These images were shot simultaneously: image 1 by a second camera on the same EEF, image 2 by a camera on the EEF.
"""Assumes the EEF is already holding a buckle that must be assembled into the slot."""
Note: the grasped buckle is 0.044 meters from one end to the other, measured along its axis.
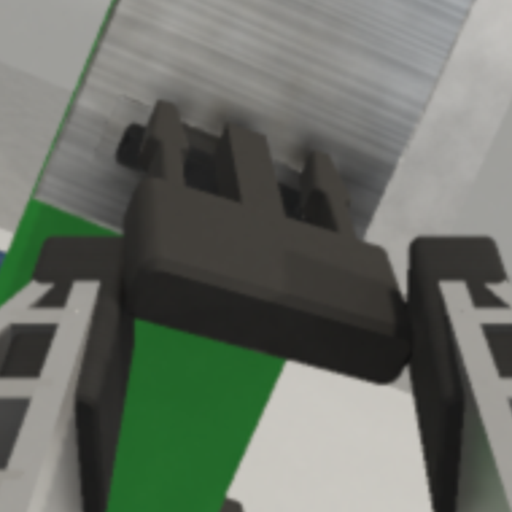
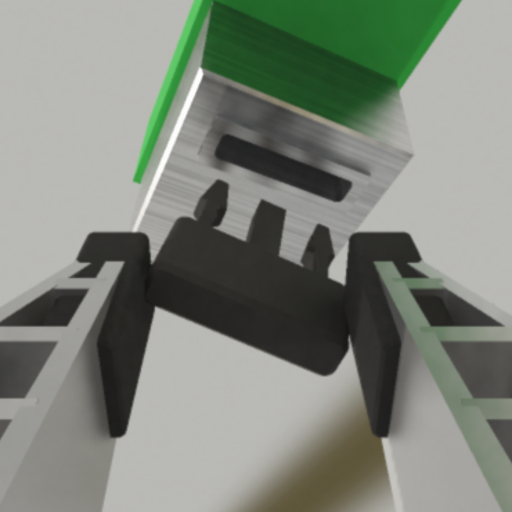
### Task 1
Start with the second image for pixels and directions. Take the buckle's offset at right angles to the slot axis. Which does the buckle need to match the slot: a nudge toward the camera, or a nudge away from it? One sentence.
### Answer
It needs a nudge toward the camera.
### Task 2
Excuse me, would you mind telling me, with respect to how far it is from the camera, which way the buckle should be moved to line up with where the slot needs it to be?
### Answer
Nearer the camera
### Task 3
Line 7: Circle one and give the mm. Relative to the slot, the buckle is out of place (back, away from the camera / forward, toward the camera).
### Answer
Back, away from the camera, 6.8 mm
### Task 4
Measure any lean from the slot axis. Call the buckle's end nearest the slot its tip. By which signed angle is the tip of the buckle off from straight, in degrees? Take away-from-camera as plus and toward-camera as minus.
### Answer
+18°
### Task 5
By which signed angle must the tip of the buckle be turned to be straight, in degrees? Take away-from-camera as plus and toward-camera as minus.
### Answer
-18°
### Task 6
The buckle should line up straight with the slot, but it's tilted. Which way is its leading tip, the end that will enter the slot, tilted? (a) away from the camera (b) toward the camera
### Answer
a
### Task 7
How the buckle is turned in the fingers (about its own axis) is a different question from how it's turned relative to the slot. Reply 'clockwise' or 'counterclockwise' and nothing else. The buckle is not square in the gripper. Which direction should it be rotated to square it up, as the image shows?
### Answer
counterclockwise
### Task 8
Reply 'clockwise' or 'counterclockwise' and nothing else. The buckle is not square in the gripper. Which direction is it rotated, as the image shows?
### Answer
clockwise
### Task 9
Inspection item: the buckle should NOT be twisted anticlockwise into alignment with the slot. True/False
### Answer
True
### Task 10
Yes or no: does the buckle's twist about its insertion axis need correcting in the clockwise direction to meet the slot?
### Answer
Yes
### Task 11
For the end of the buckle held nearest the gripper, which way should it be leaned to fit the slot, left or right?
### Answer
right
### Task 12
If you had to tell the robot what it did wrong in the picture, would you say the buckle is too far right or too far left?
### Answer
I'd say it's too far left.
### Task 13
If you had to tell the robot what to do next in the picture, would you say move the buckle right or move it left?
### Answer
I'd say move it right.
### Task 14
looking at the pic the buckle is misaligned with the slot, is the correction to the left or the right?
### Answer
to the right
